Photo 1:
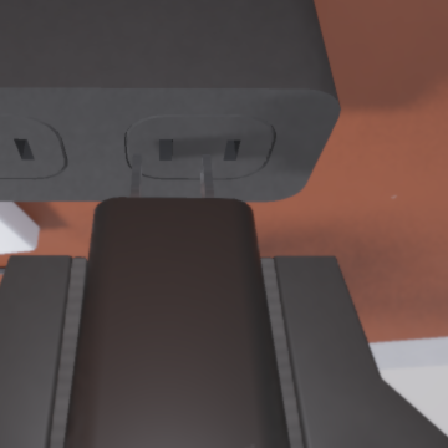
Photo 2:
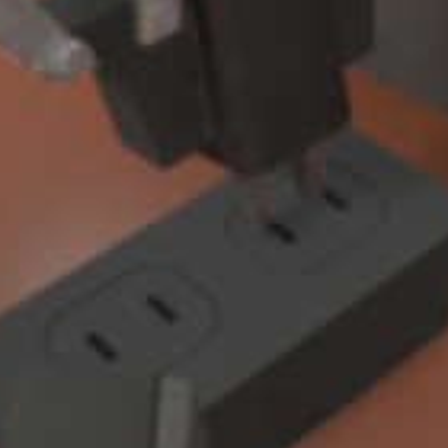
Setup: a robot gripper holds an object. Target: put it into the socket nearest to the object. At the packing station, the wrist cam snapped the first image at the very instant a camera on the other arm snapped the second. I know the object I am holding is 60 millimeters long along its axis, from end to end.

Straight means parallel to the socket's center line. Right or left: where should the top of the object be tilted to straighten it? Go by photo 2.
right
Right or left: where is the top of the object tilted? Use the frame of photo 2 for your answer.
left
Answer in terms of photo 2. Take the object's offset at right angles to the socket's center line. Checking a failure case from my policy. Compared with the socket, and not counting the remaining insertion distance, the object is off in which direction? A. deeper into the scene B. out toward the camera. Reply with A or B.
B
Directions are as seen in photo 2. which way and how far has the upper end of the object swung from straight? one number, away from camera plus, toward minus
+10°
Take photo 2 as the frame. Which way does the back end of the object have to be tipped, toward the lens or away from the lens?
Toward the lens
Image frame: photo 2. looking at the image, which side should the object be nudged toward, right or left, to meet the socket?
right
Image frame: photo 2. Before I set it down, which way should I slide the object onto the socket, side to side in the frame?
Right
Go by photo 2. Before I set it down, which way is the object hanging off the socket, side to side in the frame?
Left
